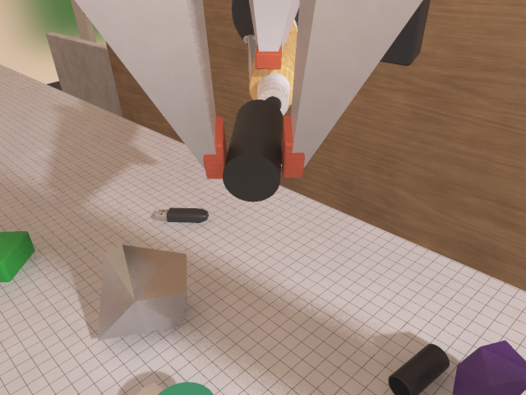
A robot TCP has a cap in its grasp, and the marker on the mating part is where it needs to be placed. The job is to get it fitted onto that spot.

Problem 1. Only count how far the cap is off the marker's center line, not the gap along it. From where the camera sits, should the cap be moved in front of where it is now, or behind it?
behind

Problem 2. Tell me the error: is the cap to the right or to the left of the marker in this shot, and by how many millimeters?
To the left, 4.1 millimeters

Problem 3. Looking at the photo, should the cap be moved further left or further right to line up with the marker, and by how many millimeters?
Further right, 4.1 mm
